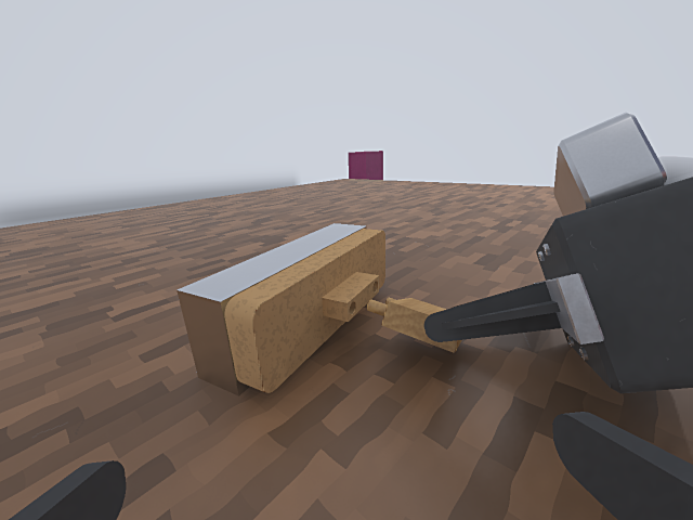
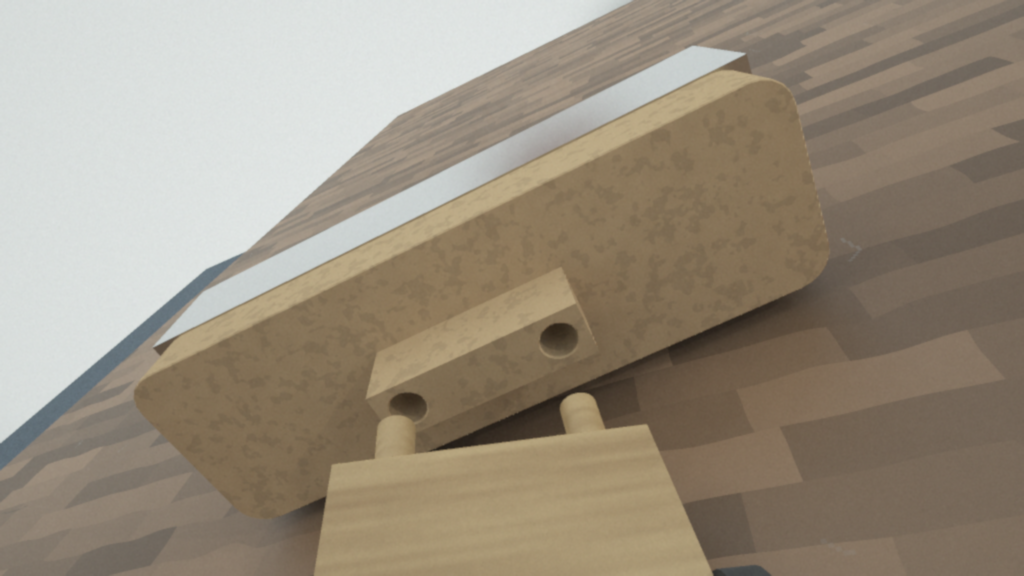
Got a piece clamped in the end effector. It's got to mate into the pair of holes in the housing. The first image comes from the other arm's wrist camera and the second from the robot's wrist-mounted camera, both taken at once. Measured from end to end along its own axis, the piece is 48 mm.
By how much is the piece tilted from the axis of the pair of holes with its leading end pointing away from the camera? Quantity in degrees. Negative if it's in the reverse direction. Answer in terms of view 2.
-8
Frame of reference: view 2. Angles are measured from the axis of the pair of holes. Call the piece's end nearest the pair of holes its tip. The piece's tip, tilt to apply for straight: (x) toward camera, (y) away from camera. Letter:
y
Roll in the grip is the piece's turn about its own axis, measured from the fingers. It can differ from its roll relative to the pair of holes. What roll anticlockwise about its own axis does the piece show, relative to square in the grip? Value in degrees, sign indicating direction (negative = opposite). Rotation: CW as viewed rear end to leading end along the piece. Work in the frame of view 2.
-1
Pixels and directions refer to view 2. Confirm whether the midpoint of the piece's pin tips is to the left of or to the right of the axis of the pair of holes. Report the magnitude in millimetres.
right, 0.6 mm
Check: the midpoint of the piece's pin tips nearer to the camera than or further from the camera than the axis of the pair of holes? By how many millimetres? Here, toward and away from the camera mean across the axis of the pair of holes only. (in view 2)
further, 2.2 mm
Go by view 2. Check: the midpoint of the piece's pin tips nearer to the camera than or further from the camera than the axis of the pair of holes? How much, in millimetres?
further, 2.2 mm
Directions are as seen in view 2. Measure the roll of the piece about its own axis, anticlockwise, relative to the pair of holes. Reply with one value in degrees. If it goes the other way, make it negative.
-22
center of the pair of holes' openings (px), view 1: [364, 296]
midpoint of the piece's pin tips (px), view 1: [378, 303]
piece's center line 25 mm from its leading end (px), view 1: [419, 317]
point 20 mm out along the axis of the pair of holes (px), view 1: [396, 303]
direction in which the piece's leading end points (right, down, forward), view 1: [-0.86, -0.27, 0.43]
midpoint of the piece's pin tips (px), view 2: [488, 414]
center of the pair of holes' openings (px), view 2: [482, 375]
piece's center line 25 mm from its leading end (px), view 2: [505, 546]
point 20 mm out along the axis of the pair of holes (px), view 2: [487, 449]
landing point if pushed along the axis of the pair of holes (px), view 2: [485, 384]
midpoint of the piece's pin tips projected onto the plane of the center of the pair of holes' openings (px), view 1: [364, 300]
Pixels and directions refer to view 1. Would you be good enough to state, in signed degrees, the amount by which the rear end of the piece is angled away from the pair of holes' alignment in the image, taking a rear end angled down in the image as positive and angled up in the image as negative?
+7°
